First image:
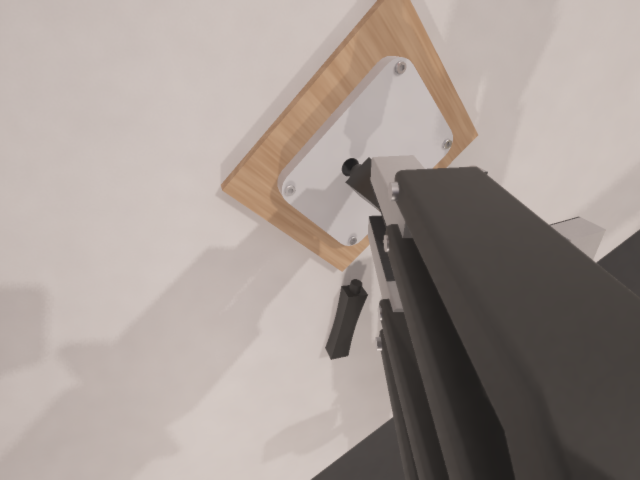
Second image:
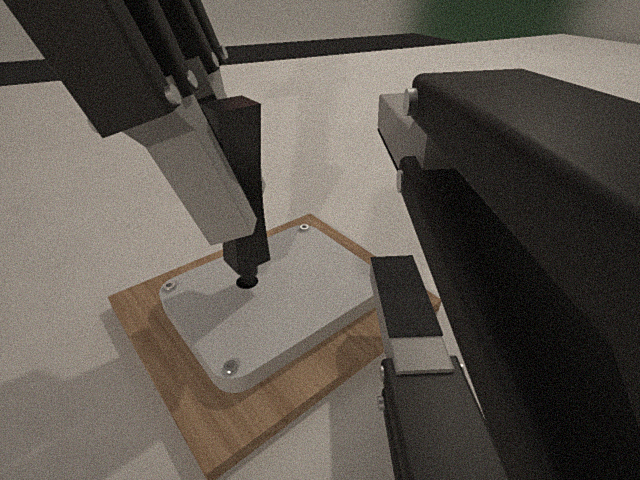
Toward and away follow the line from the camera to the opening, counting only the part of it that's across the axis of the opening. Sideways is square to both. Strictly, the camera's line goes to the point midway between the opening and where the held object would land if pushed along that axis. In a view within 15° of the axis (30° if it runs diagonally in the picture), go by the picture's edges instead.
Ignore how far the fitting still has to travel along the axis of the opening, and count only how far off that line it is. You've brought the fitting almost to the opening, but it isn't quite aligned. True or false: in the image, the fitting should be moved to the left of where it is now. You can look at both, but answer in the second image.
True

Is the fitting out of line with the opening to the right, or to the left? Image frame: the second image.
right

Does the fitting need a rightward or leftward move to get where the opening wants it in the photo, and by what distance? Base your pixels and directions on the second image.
Leftward, 1.0 mm
